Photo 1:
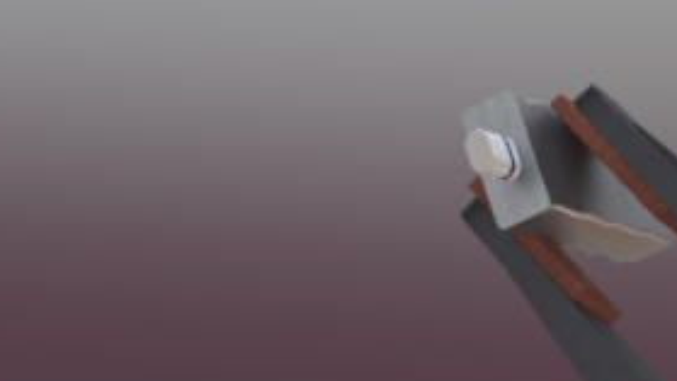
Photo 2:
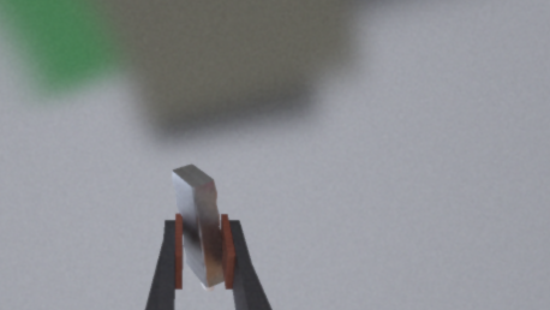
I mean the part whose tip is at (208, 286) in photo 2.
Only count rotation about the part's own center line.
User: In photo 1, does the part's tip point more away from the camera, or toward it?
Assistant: toward
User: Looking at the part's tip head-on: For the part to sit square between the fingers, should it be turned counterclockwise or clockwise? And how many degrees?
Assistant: counterclockwise, 24°
